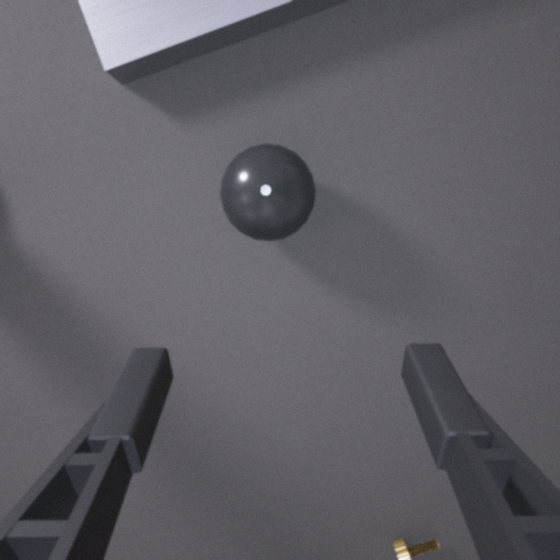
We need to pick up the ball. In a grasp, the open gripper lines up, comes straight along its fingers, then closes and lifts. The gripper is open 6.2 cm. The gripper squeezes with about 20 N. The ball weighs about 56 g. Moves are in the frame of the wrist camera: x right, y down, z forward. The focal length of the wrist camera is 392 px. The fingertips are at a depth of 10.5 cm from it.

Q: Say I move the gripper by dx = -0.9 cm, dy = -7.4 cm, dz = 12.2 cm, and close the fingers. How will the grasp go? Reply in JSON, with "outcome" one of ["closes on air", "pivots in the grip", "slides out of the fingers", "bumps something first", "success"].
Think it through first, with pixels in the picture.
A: Open fingertips: (214, 190) and (321, 188)
Their height above the table: 3.5 cm
Way in: clear.
The fingers overlap it by 2.3 cm from their tips.
Width at the pads: 5.4 cm
Once gripped, the pads press on it about 10° from head-on.
Weight: about 56 g
Center of mass: (267, 193)
The pads can hold that.
Answer: {"outcome": "success"}

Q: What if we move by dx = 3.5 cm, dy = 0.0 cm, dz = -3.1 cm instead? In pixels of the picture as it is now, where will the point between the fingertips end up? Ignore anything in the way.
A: (476, 396)

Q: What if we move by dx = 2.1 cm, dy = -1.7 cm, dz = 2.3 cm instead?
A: (350, 294)

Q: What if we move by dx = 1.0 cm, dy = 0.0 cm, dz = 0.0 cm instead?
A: (324, 361)

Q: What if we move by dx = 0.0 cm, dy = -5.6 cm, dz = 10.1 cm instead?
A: (283, 214)
